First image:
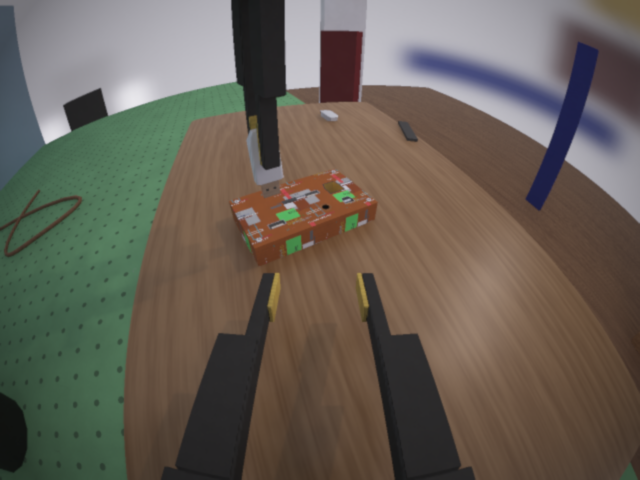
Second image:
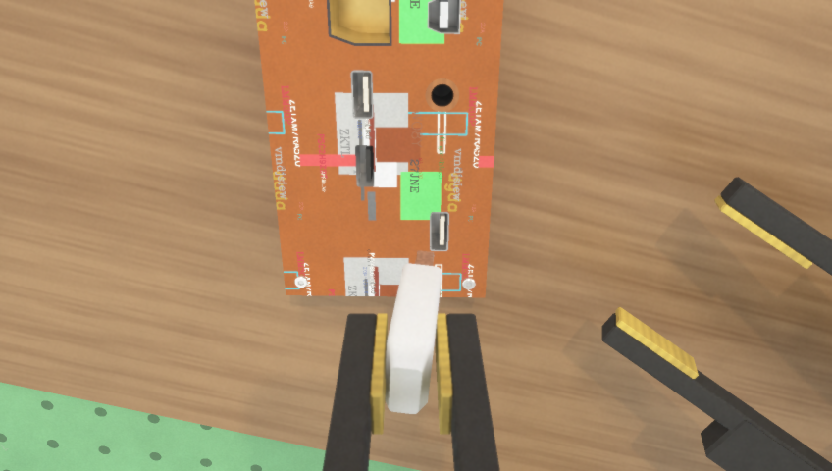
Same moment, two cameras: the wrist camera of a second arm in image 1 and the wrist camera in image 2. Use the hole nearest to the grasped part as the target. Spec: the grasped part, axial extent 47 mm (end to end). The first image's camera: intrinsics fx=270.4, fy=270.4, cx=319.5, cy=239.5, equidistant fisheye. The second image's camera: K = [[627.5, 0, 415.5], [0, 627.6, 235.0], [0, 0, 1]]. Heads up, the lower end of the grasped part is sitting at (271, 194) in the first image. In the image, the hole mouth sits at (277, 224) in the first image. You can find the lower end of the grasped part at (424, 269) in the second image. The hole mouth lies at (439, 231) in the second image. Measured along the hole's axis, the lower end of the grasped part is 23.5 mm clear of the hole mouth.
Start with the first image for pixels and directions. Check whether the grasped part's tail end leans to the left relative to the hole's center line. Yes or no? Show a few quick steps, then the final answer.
Tip at (271, 194)
10 mm back along its center line: (269, 181)
If it were straight, that would be at (270, 182)
The difference has a component of 0.8 px to the left
At about 1.5 px/mm, that's 0.8 / 1.5 = 0.5 mm
Its tail end leans asin(0.5 / 10) = 3° that way, so its tip points to the right
Final answer: yes
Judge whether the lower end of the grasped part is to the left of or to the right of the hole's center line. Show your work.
Tip at (271, 194), hole at (277, 224)
Gap along the axis ≈ 23.5 mm
Pushed straight in, it lands at (274, 220)
Its miss has a component of 1.8 px to the left
Scale that way ≈ 1.36 px/mm
Offset = 1.8 / 1.36 = 1.3 mm
Final answer: left
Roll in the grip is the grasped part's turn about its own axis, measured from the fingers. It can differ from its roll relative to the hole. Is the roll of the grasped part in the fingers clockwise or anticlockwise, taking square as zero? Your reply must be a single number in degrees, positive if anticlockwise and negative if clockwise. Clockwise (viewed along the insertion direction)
-4
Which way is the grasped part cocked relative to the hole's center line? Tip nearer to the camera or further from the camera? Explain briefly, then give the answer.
If it were straight, the grasped part would be seen about 56° from end-on
It's seen about 60° from end-on
Its tail end leans 60 - 56 = 4° further from the camera, so its tip points nearer to the camera
Final answer: nearer
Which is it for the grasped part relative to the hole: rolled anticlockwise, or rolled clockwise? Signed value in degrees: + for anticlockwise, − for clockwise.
-4
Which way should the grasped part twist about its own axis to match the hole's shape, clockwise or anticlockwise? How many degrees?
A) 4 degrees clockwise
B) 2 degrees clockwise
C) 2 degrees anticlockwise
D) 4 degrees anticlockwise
D
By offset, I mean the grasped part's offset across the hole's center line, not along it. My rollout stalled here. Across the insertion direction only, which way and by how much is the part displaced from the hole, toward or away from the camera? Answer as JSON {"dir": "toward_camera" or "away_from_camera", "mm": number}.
{"dir": "away_from_camera", "mm": 4.3}
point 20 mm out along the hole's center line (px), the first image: (274, 202)
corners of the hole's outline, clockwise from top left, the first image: (267, 225), (283, 219), (286, 223), (270, 229)
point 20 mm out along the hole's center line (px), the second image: (440, 264)
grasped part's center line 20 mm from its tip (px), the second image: (417, 313)
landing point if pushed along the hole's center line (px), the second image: (424, 231)
